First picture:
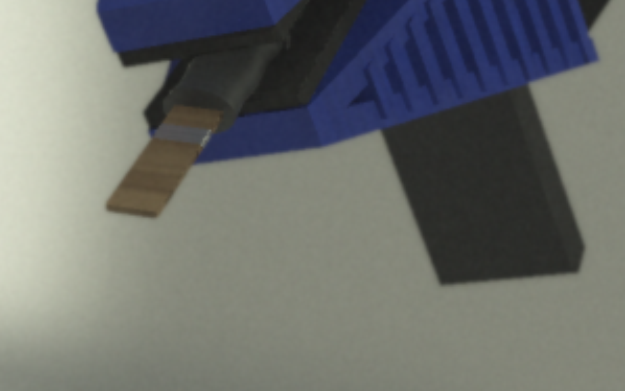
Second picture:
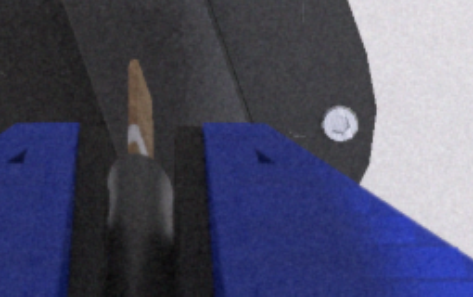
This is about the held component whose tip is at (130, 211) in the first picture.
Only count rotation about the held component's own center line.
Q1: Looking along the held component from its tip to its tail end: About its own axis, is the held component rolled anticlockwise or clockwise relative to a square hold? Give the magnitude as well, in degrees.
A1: clockwise, 17°
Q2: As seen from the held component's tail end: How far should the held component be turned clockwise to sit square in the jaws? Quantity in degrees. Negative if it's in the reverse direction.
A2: 17
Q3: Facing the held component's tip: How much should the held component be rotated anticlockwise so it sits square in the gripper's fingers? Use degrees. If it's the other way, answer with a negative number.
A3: 17
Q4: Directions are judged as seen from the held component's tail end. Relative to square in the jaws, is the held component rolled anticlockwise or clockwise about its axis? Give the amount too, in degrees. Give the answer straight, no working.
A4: anticlockwise, 17°
